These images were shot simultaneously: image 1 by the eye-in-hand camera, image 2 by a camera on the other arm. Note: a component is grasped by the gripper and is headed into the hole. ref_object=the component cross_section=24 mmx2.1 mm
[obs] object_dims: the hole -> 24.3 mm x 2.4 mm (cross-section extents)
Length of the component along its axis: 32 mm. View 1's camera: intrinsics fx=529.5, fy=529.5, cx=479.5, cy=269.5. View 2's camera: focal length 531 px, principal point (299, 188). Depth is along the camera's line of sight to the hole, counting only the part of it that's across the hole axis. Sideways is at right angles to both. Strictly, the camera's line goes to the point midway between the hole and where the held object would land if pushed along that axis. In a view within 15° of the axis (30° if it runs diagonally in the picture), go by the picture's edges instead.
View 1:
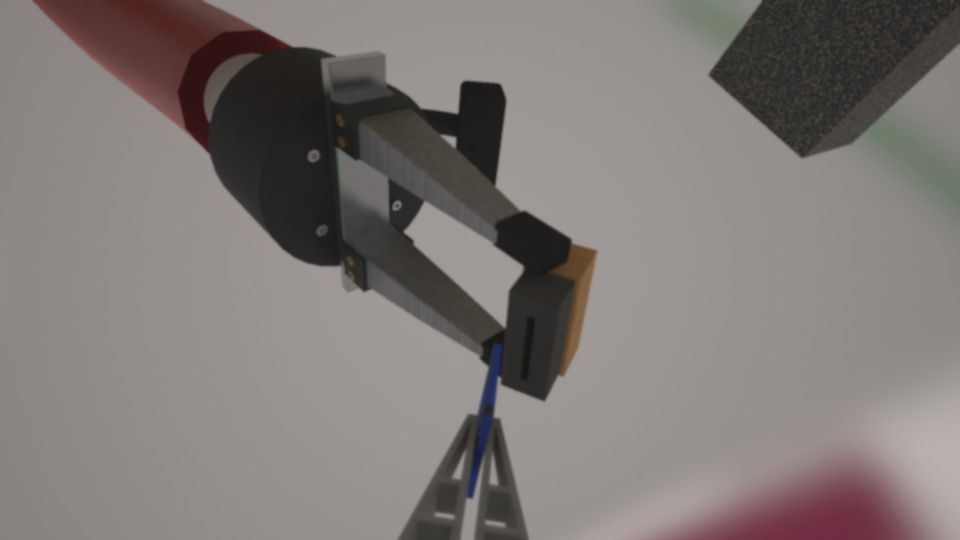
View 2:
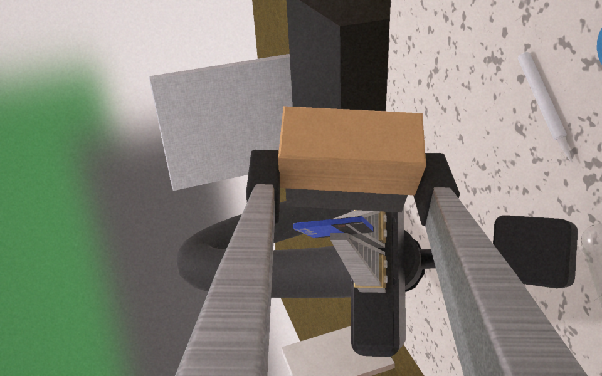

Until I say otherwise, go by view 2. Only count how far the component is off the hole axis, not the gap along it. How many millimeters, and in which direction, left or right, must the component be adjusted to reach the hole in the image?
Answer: 4.3 mm, right
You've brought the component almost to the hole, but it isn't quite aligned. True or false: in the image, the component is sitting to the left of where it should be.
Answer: True
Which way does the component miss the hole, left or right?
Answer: left
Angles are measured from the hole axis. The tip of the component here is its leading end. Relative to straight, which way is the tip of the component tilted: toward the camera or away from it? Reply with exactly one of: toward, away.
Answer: toward
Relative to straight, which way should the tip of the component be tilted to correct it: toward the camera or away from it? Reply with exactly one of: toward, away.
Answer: away
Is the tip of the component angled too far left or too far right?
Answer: Too far left
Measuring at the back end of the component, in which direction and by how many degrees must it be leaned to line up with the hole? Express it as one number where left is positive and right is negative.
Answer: +12°
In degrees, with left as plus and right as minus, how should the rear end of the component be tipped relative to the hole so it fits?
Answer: +12°
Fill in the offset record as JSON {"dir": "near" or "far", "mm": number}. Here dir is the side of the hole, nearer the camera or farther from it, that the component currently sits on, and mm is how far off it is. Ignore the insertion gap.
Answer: {"dir": "near", "mm": 6.7}
